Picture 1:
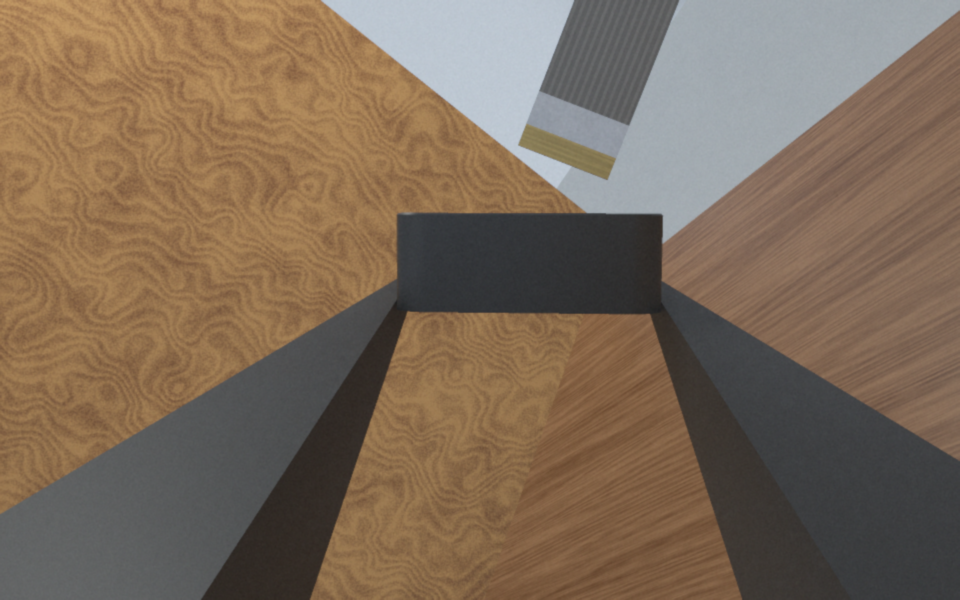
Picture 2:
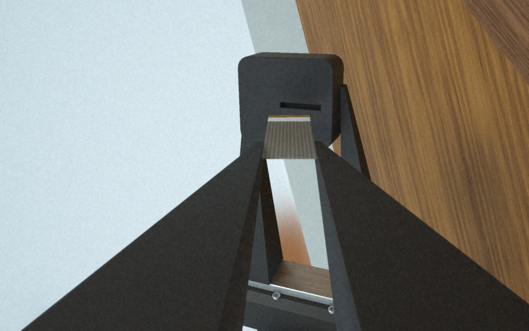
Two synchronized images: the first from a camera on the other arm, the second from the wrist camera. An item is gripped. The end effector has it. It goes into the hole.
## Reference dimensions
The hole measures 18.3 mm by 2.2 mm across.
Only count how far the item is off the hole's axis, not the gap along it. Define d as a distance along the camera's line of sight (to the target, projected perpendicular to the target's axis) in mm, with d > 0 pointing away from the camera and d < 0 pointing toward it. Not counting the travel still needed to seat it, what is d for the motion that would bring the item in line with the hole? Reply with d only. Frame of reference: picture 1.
2

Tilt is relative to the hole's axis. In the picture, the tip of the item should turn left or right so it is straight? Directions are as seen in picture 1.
right

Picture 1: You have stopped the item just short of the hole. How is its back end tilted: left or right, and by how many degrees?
Right, 21.0°

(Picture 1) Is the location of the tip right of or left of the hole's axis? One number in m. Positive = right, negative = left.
-0.001

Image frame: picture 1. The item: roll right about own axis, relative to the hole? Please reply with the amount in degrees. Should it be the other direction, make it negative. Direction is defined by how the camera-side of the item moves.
0.0

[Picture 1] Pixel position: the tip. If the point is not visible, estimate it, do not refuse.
(562, 162)

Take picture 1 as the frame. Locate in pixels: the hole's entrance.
(570, 214)

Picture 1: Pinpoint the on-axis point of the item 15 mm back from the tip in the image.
(594, 81)

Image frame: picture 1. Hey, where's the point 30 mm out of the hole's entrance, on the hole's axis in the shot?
(572, 43)

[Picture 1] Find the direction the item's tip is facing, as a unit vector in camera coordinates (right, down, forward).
[-0.36, 0.93, 0.09]

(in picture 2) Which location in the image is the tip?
(289, 116)

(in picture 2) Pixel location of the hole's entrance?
(300, 106)

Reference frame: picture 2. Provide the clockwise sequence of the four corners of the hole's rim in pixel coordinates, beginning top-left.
(280, 102), (320, 105), (320, 110), (280, 107)

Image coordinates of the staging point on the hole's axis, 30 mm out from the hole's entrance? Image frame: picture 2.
(272, 124)

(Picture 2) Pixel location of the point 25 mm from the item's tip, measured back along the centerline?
(289, 131)

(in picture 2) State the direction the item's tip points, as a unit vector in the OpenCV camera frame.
[0.05, -0.33, 0.94]

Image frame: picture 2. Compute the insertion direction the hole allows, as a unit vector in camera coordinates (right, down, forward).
[0.41, -0.33, 0.85]

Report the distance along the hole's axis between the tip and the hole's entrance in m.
0.009 m

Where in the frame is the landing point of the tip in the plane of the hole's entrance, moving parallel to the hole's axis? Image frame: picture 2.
(296, 111)

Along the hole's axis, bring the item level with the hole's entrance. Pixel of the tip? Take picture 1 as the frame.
(561, 214)
